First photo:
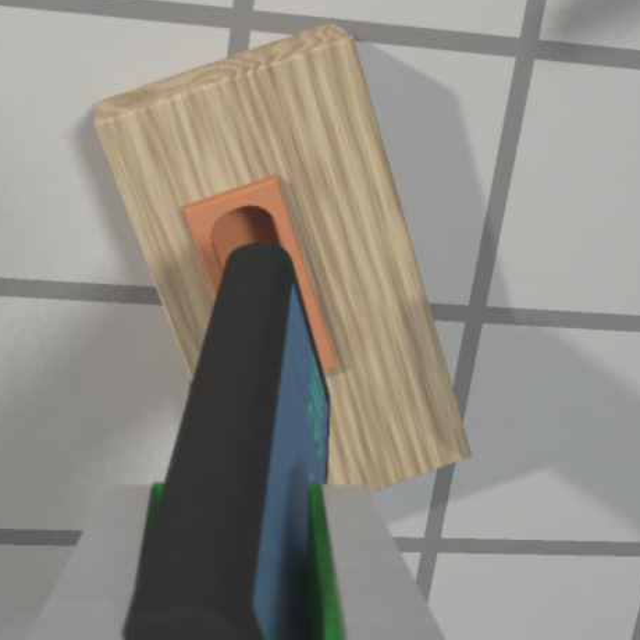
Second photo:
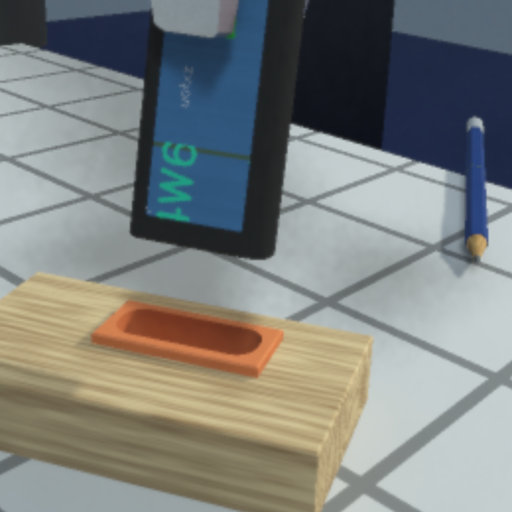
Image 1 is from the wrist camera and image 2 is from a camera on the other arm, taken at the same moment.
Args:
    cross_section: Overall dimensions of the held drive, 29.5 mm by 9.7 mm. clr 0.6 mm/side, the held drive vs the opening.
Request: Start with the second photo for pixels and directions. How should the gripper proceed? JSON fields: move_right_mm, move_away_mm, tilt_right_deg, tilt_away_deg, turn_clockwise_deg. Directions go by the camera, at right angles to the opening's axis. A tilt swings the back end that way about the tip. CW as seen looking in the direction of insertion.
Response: {"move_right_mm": -2.4, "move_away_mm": 1.1, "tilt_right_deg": -6, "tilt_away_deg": -13, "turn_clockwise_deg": -2}
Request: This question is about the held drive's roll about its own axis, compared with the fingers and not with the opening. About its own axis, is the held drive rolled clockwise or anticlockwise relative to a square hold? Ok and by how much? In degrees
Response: Anticlockwise, 15°
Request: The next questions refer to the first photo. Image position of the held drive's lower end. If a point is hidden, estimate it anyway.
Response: (279, 333)
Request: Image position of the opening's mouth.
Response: (263, 292)
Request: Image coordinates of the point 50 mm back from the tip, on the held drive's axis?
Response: (240, 612)
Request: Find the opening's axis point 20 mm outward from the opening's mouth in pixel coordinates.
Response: (284, 349)
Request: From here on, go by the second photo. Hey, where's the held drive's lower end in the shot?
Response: (201, 245)
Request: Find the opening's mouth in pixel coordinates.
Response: (188, 331)
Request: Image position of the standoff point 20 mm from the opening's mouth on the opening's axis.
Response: (188, 241)
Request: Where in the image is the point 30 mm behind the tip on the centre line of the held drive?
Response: (217, 91)
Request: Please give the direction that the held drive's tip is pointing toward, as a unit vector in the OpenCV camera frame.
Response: [-0.12, 0.98, 0.14]
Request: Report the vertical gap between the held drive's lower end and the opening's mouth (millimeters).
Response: 19.7 mm
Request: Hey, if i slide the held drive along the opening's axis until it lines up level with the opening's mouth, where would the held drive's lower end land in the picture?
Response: (200, 333)
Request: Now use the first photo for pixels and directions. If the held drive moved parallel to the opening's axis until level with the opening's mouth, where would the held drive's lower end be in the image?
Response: (259, 278)
